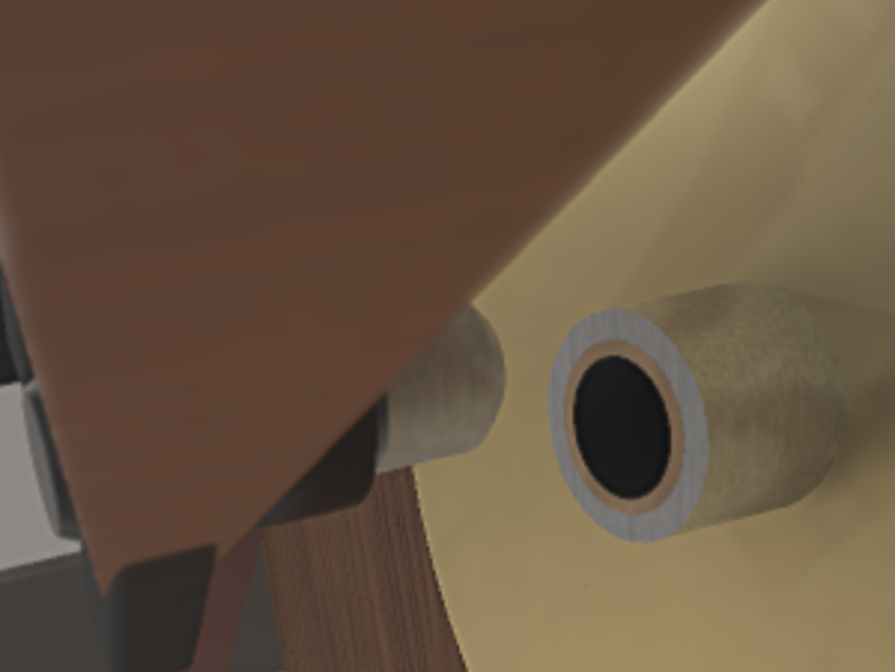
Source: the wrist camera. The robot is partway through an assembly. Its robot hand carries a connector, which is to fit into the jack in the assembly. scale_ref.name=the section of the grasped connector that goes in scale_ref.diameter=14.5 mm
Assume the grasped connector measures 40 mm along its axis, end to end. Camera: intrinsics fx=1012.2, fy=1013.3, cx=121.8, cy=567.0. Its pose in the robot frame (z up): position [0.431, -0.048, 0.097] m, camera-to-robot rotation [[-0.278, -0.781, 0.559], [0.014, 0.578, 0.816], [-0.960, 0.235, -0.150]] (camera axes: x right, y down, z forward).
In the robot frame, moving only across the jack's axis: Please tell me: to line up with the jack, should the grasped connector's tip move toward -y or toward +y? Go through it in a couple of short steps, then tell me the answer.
Move toward the bottom of the picture ≈ 8.9 mm, along [-0.79, 0.62, 0.00]
Move further from the camera ≈ 11.4 mm, along [0.62, 0.79, 0.00]
y: 8.9 × 0.62 + 11.4 × 0.79 = 14.5 mm
Answer: +y
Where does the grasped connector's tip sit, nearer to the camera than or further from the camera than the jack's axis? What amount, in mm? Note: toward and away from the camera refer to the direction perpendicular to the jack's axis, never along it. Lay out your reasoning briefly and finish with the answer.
Leading end at (473,366), jack at (619,428)
Gap along the axis ≈ 21.0 mm
Pushed straight in, it lands at (679,320)
Its miss has a component of 80.0 px nearer to the camera
Scale that way ≈ 7.04 px/mm
Offset = 80.0 / 7.04 = 11.4 mm
Answer: nearer, 11.4 mm
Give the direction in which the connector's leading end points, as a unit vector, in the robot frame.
[0.00, 0.00, -1.00]
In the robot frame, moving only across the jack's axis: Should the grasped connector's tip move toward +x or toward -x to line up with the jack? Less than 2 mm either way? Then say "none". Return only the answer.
none
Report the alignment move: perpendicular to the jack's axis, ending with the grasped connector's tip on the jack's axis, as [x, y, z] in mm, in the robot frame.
[0.0, 14.5, 0.0]
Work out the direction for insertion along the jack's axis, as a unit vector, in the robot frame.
[0.00, 0.00, -1.00]
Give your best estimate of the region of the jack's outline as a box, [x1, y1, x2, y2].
[573, 355, 671, 499]
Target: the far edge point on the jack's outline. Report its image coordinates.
(575,435)
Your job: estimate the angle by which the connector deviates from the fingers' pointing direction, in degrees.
89°
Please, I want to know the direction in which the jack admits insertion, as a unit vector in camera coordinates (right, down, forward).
[0.96, -0.23, 0.15]
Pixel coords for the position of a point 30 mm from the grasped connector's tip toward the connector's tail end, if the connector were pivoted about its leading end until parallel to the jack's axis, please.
(151,439)
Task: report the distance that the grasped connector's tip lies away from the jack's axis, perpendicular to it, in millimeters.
14.5 mm
